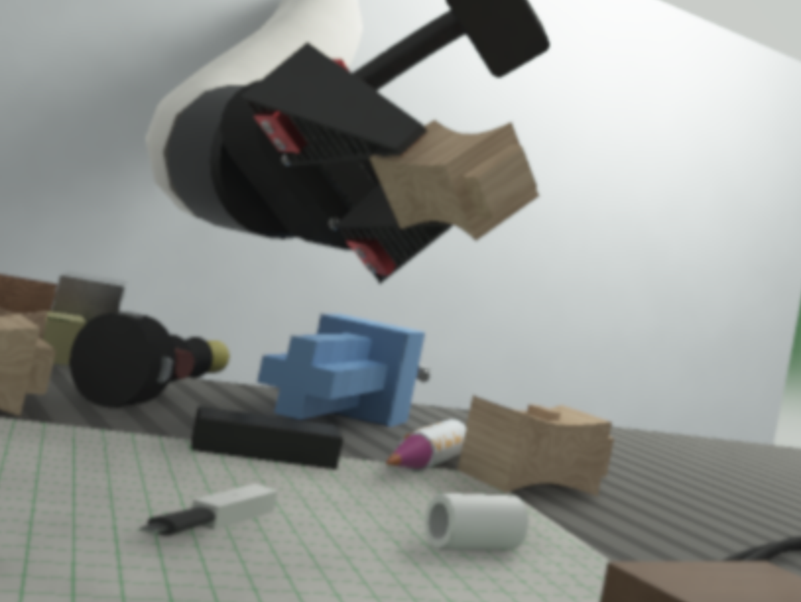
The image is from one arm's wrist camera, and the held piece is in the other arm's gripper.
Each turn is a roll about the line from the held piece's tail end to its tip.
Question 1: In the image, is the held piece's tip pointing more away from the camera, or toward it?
Toward
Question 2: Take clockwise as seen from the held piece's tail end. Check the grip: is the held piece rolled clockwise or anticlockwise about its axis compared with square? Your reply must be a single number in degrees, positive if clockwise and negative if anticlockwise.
-11
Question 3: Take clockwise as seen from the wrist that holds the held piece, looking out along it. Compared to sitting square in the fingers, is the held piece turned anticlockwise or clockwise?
Anticlockwise
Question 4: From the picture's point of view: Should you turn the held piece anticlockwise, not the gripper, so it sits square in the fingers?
Yes
